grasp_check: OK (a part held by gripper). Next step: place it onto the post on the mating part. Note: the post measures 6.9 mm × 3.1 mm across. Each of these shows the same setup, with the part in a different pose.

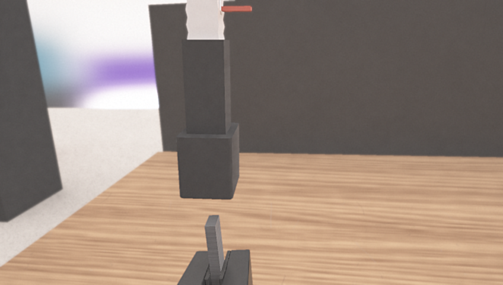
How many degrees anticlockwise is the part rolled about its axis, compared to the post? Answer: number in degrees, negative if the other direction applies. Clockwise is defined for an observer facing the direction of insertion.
0
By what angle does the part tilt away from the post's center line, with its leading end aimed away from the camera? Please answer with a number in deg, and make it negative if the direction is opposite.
2
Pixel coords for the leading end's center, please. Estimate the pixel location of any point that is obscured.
(211, 186)

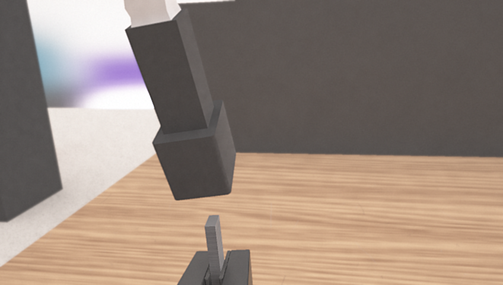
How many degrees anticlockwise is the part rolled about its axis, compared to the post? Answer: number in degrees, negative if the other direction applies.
0
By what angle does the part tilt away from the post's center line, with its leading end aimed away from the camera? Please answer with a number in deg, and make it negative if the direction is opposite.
16
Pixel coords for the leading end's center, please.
(207, 175)

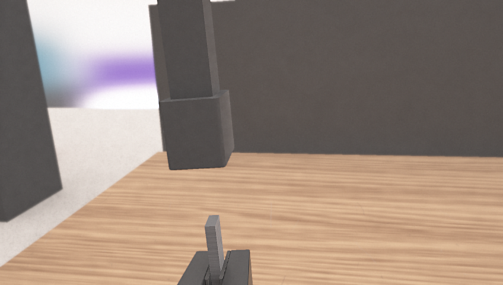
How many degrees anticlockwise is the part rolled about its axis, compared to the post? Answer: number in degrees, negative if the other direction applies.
0
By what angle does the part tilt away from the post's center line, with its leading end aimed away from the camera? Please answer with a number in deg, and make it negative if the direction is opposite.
0
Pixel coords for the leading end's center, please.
(204, 158)

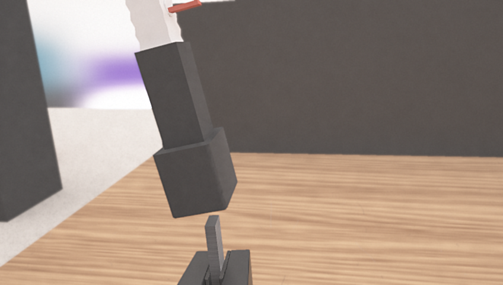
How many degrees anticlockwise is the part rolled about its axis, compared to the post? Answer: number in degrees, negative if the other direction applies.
-2
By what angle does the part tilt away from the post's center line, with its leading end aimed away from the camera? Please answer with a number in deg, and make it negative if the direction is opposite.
-2
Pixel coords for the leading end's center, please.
(207, 199)

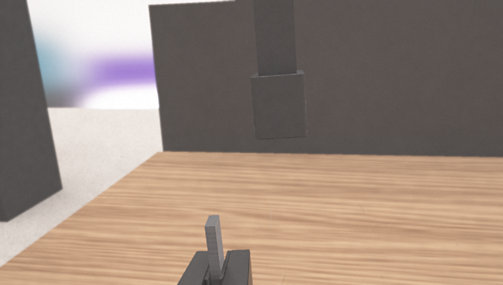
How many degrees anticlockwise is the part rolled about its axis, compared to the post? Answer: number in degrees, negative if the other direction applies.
-1
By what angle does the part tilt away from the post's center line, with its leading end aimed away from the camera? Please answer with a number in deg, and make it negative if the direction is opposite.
0
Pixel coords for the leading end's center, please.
(281, 131)

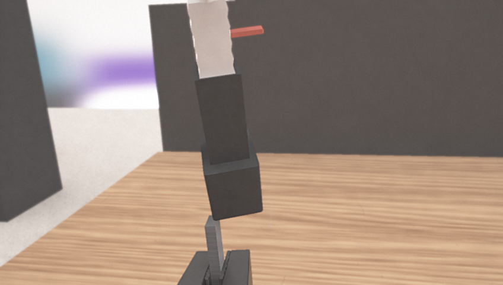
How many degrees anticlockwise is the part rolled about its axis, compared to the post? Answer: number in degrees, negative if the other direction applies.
13
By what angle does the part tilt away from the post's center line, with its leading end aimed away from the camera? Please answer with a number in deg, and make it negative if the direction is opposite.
20
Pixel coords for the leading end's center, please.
(234, 195)

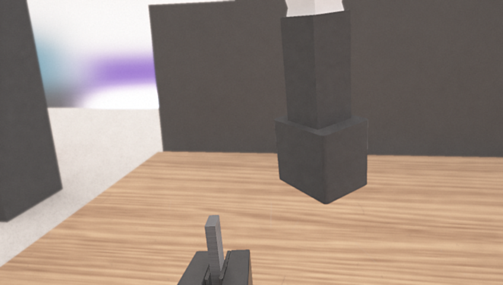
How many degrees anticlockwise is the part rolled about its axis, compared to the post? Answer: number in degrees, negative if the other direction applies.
36
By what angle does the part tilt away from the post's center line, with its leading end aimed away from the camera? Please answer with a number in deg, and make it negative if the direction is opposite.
7
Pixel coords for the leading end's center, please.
(321, 181)

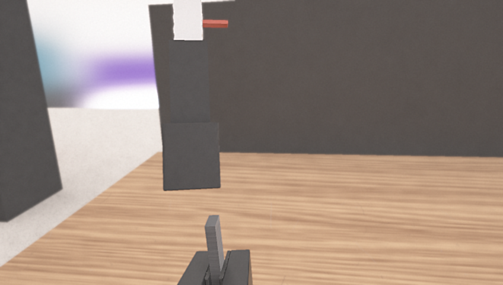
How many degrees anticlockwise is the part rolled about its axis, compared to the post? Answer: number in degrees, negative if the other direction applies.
14
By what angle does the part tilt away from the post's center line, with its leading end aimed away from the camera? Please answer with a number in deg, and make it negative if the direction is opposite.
-21
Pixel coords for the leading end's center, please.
(193, 189)
